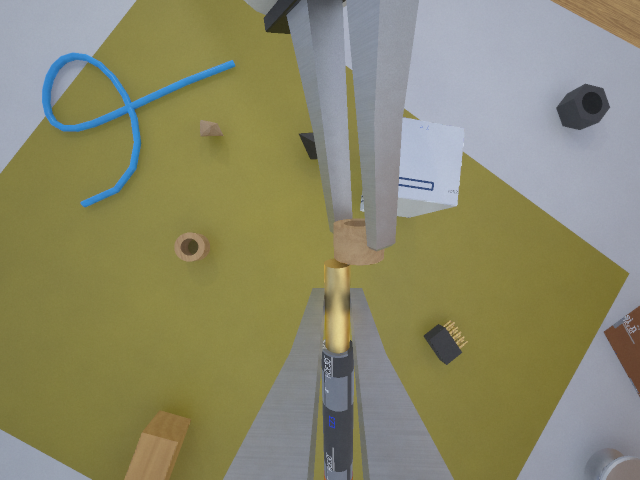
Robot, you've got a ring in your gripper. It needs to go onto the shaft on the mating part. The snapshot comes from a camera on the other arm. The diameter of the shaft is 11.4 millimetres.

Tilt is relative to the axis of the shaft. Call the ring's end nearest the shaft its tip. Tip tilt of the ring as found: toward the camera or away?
As found, the tip is tilted 2° toward the camera.

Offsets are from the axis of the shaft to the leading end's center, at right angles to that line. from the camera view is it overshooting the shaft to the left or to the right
to the right

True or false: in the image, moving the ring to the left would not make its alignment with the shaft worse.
True

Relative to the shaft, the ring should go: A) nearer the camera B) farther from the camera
A

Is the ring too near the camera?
No
